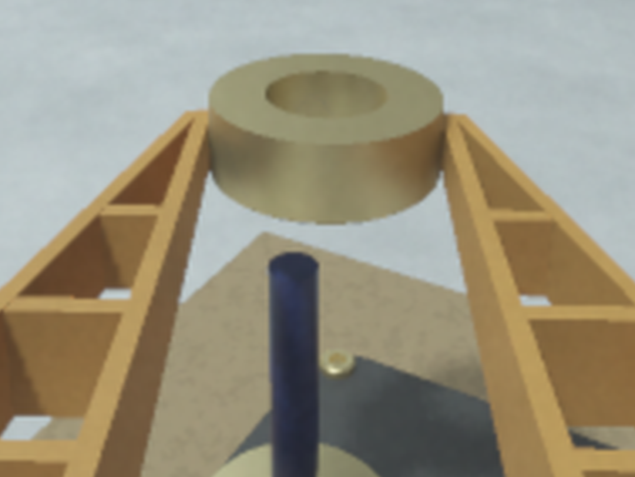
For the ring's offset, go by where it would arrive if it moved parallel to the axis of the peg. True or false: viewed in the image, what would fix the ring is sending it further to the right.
False
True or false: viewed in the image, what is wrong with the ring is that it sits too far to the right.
True
